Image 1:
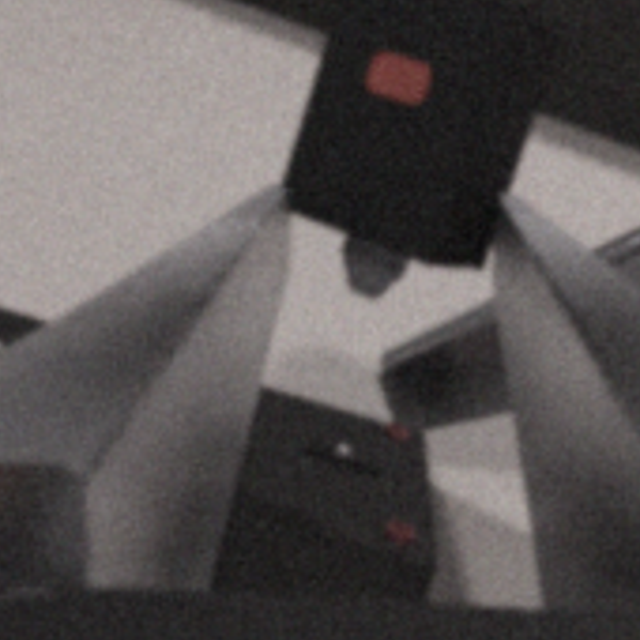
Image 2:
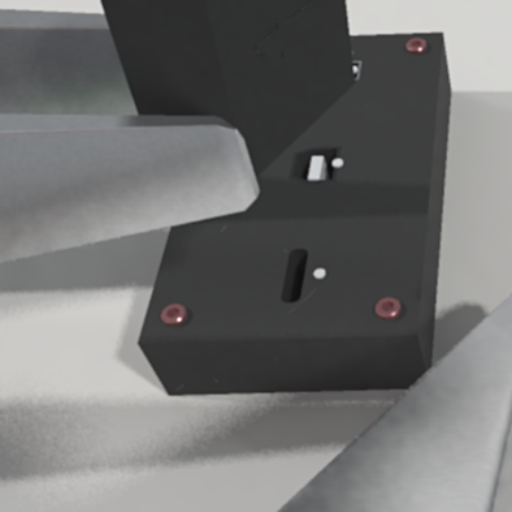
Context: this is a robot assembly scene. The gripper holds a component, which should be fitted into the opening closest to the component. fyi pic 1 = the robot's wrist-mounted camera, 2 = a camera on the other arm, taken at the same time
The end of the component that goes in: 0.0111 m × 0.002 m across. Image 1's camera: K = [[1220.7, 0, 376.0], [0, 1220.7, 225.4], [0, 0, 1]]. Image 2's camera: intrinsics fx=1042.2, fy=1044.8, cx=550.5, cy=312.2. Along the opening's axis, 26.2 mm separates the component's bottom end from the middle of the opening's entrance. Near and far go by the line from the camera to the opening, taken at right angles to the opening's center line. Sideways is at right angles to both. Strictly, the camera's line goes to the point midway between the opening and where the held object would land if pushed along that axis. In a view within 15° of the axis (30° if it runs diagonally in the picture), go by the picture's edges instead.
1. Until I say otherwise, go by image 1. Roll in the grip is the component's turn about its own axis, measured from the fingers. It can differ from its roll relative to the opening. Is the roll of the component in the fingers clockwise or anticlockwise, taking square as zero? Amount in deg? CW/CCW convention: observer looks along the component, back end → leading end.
27° clockwise
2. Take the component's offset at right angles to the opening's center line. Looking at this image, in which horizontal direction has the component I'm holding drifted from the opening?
To the left.
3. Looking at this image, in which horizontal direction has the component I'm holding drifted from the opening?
To the left.
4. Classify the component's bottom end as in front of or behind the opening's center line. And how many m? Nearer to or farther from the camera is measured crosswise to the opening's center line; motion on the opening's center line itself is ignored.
0.000 m
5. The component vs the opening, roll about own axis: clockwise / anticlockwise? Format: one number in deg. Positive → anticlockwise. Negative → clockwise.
-30
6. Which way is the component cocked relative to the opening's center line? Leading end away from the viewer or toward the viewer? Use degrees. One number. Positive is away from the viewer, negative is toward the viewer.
-6
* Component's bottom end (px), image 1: (361,296)
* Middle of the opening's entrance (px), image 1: (342,462)
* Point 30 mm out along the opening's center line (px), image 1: (401,282)
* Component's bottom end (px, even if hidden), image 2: (262,149)
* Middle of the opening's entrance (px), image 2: (294,275)
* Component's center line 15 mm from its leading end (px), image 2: (246,78)
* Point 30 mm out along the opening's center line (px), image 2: (251,154)
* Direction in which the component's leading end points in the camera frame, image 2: [-0.06, 0.60, 0.80]
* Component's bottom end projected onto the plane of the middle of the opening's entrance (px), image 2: (298,254)
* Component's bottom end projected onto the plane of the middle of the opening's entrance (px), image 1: (311,453)
